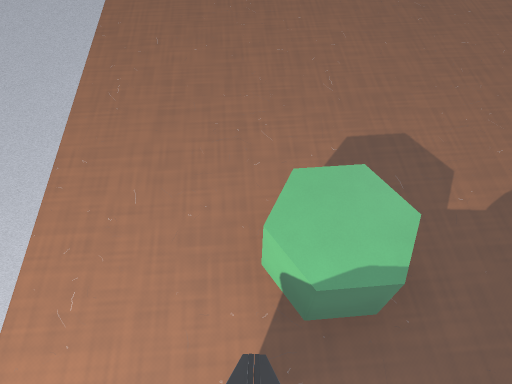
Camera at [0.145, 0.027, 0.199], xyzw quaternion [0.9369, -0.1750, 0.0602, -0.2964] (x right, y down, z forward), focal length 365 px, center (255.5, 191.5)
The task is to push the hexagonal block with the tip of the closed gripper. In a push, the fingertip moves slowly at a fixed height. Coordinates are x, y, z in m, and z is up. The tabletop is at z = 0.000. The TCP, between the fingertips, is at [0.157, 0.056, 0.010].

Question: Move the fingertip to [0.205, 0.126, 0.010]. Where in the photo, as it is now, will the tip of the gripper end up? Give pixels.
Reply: [285, 219]

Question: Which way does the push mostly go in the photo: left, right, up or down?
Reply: up

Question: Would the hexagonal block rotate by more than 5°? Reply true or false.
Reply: true
